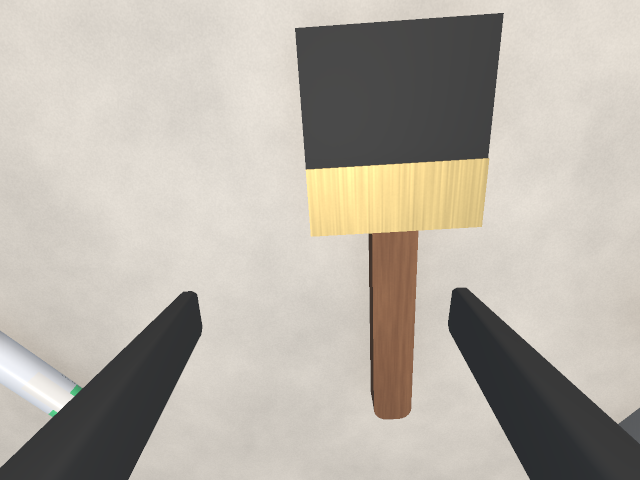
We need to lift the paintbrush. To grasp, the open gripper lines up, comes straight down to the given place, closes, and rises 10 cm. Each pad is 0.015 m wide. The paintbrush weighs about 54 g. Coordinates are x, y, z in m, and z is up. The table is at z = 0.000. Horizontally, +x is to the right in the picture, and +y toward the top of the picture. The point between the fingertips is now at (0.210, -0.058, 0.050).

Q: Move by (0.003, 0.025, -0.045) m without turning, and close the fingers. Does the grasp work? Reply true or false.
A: false

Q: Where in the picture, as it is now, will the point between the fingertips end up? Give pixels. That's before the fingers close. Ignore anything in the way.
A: (330, 192)

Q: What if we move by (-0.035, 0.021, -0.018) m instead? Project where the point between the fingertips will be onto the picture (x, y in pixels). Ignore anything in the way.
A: (218, 222)

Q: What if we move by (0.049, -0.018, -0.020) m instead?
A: (457, 322)

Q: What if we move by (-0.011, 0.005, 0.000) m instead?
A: (286, 294)

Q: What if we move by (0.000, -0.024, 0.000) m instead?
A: (324, 373)

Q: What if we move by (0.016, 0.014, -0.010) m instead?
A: (376, 253)

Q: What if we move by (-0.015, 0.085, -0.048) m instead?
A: (279, 17)

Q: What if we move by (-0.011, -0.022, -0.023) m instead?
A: (294, 325)
